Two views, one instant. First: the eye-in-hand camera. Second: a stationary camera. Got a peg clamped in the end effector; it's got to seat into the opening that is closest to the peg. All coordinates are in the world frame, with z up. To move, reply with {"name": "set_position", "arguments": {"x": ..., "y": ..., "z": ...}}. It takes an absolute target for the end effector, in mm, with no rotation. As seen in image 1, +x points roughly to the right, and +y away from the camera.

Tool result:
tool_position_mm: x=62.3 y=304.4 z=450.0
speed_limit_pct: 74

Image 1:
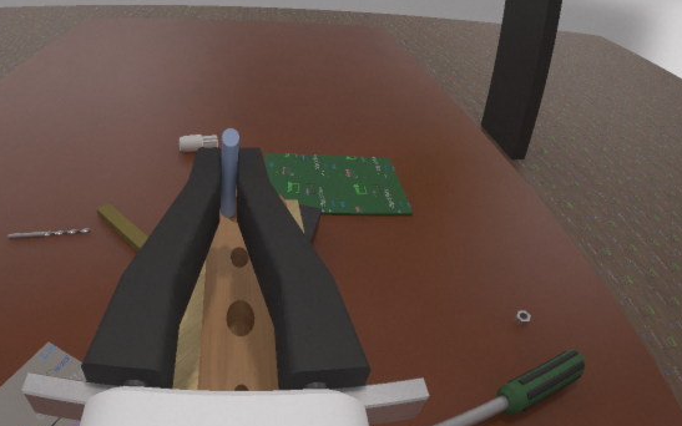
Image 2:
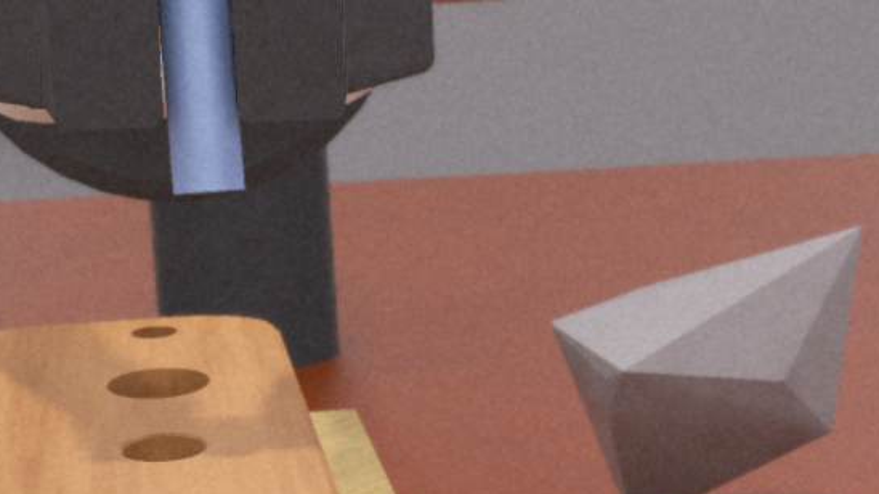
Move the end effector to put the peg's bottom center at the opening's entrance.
{"name": "set_position", "arguments": {"x": 67.7, "y": 300.1, "z": 427.4}}
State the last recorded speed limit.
74%
